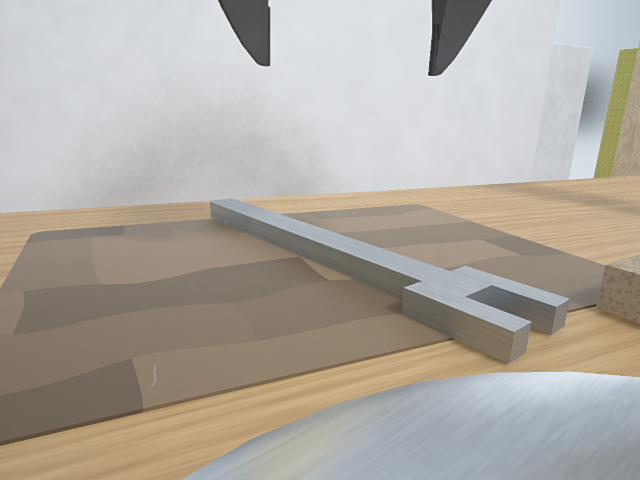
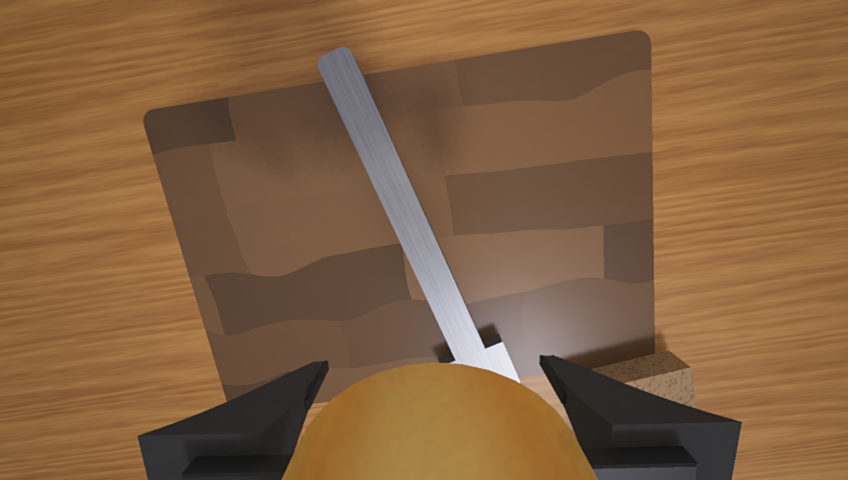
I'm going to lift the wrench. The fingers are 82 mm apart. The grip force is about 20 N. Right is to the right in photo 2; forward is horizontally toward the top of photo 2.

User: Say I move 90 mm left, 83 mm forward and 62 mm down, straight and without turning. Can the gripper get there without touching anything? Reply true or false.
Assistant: true

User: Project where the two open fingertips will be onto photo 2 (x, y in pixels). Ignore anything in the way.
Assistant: [178, 151] and [336, 145]

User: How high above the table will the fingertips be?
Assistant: 38 mm

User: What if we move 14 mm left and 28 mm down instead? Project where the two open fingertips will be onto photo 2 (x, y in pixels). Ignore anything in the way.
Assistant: [315, 331] and [489, 326]

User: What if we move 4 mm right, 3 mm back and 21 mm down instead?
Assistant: [349, 344] and [531, 339]

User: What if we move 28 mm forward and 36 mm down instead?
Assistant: [346, 269] and [519, 264]

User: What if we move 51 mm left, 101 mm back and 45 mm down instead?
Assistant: [272, 478] and [414, 475]

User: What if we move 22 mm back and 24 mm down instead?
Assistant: [345, 377] and [519, 373]

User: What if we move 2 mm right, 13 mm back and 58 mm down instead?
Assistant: [361, 327] and [508, 323]
